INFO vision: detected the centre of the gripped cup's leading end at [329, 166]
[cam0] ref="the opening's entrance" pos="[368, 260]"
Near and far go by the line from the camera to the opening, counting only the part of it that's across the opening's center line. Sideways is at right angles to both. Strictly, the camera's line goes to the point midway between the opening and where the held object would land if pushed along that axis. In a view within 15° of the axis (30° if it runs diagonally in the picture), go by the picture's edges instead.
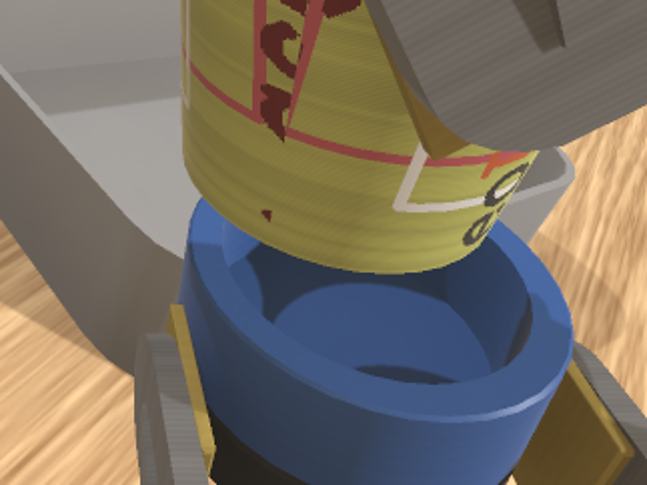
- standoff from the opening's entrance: 15.3 mm
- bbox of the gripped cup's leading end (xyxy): [182, 88, 491, 272]
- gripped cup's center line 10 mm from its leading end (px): [351, 82]
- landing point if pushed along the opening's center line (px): [301, 276]
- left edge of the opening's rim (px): [227, 212]
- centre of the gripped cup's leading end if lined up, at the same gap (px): [402, 152]
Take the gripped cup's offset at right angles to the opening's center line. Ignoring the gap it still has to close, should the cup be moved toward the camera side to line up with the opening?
No
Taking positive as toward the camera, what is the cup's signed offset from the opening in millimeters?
+6.2 mm
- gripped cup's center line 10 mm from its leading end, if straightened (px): [351, 82]
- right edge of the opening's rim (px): [532, 316]
